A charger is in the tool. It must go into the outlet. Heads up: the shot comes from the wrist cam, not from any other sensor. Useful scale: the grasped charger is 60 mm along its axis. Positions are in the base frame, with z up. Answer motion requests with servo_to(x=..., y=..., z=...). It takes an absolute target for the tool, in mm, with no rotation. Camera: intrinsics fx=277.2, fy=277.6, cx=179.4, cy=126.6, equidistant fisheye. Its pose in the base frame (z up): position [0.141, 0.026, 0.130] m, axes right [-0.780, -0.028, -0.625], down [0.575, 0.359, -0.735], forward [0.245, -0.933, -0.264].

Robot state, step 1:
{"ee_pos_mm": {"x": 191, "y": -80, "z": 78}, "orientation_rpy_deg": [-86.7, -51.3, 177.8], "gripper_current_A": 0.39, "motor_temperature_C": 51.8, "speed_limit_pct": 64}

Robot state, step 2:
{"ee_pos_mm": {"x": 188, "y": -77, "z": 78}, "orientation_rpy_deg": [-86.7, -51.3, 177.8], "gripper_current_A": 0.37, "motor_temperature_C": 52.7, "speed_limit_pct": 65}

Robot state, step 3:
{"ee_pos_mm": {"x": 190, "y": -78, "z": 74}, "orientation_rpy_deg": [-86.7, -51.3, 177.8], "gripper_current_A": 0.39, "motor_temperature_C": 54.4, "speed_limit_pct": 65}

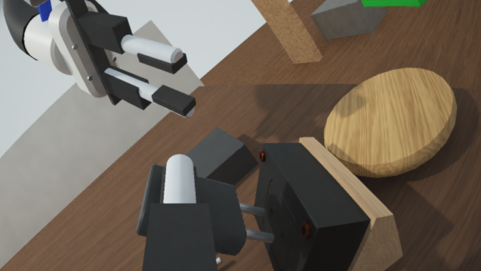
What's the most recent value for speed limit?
65%
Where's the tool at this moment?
{"x": 190, "y": -78, "z": 74}
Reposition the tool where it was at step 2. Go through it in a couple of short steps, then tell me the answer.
Now at {"x": 190, "y": -78, "z": 74}
Move by {"x": -2, "y": 1, "z": 4}
x: 190 - 2 = 188
y: -78 + 1 = -77
z: 74 + 4 = 78
=> servo_to(x=188, y=-77, z=78)
